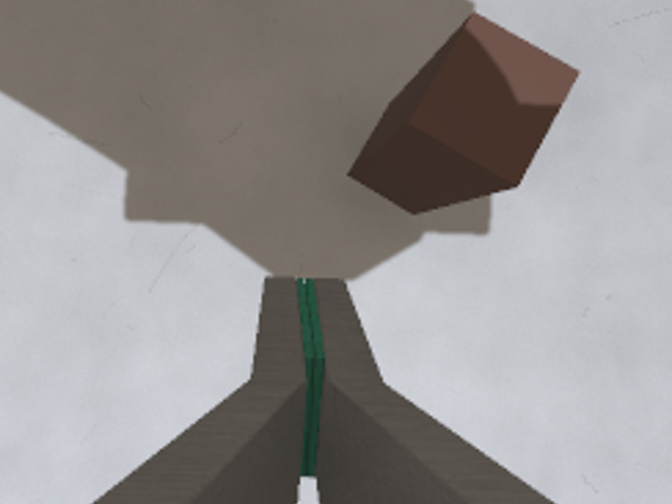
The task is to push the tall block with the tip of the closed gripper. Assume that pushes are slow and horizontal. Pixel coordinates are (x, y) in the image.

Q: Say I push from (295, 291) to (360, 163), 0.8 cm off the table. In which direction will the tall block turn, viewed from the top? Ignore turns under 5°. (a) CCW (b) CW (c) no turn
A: b

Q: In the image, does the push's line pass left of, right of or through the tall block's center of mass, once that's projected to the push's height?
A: Left of it

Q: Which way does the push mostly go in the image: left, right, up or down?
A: up
